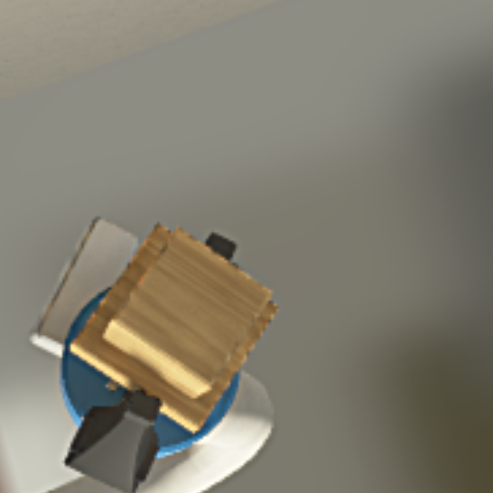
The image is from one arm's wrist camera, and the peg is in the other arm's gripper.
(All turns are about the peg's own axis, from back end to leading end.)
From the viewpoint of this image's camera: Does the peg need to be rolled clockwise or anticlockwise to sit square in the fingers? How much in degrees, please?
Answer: Anticlockwise, 8.7°
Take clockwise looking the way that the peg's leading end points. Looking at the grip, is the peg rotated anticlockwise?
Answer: Yes
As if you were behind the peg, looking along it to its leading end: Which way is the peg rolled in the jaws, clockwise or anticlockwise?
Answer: Anticlockwise
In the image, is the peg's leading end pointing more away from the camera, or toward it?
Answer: Toward
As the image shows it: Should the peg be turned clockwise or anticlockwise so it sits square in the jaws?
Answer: Anticlockwise
